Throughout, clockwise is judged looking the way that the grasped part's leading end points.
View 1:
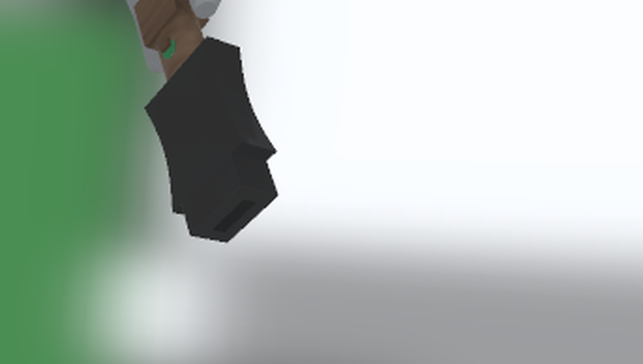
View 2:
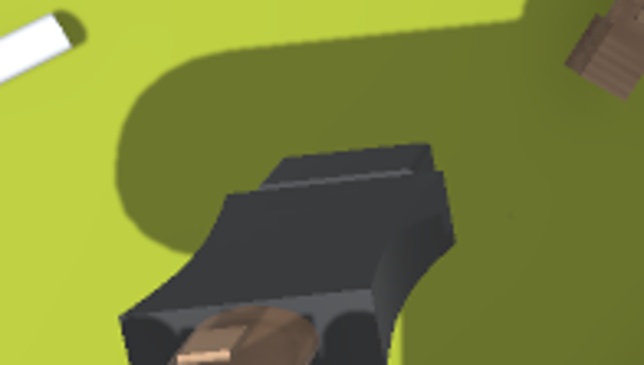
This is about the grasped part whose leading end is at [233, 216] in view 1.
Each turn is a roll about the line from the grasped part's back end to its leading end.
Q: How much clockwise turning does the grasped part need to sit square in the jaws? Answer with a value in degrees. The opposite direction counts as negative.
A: +6
